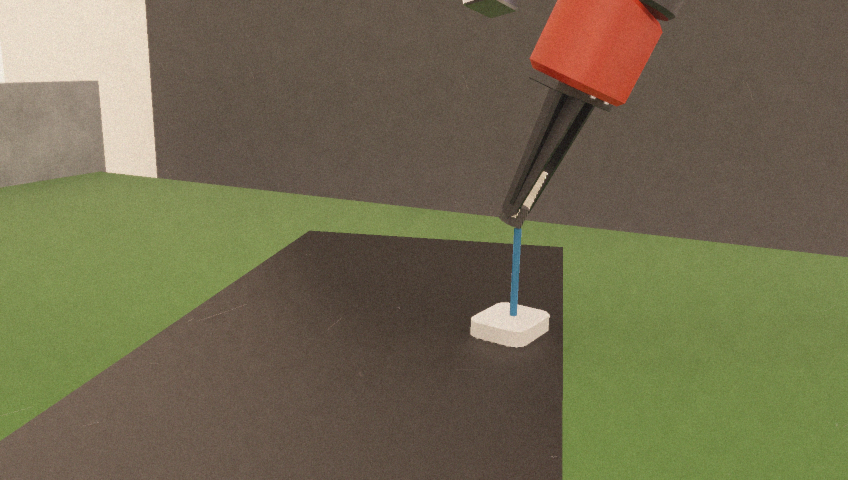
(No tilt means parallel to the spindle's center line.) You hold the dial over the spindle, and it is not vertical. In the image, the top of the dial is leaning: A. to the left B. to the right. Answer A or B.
B

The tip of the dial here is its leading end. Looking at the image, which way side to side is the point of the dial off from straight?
Left

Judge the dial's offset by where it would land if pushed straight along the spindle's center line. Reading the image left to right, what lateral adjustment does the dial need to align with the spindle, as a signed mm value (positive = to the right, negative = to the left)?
+5.9 mm
